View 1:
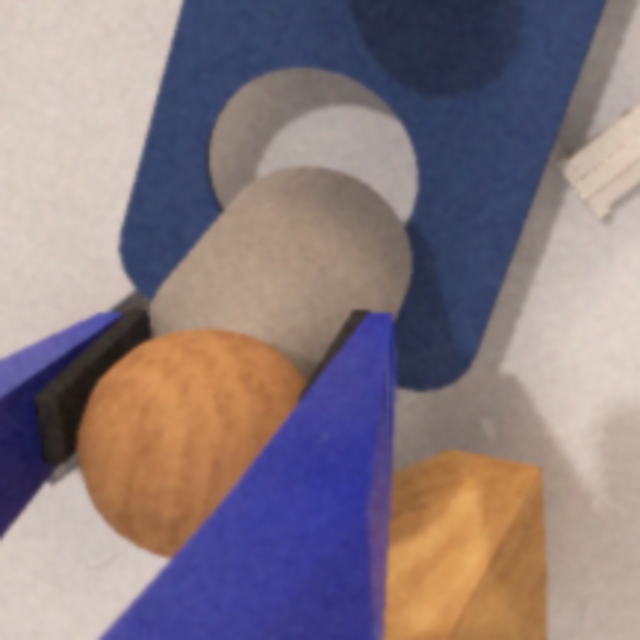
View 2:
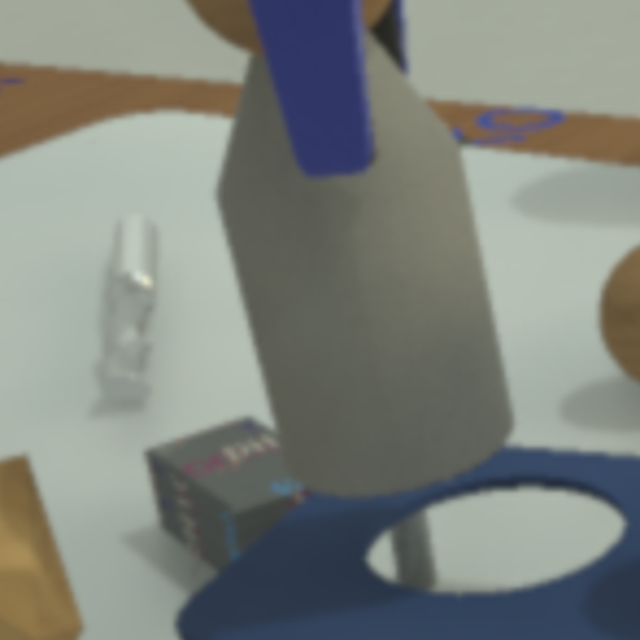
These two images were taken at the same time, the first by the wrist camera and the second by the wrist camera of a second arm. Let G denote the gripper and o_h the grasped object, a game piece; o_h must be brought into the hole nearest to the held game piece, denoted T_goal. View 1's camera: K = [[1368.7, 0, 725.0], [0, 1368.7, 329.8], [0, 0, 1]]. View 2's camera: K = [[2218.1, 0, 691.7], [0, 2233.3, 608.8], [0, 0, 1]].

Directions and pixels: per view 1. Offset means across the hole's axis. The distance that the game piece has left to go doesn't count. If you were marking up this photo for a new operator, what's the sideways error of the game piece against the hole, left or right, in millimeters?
Right, 2.6 mm

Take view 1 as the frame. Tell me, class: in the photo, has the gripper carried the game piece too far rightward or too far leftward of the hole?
It has carried it too far rightward.

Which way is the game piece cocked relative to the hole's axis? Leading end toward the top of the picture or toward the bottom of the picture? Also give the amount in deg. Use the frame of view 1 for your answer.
3° up

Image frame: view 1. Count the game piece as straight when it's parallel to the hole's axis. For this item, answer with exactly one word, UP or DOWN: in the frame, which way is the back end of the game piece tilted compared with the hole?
DOWN

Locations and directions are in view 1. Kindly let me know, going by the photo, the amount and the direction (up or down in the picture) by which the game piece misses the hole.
Down, 8.5 mm

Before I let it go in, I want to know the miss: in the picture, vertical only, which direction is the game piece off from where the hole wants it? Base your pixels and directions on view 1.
Down
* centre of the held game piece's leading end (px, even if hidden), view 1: (316, 256)
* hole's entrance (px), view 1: (312, 172)
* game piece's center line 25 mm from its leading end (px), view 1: (273, 328)
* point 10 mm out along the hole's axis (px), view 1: (294, 189)
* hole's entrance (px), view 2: (495, 531)
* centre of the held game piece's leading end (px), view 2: (400, 444)
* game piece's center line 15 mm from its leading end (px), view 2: (371, 315)
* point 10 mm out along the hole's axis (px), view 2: (483, 449)
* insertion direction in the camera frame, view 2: [0.09, 0.88, 0.47]
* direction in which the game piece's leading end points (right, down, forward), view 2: [0.14, 0.86, 0.49]
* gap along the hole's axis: 12.4 mm
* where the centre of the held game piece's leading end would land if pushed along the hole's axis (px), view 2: (417, 548)
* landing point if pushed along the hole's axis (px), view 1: (336, 230)

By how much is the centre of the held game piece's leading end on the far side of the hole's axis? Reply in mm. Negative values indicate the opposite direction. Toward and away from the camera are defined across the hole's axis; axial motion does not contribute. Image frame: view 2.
-1.3
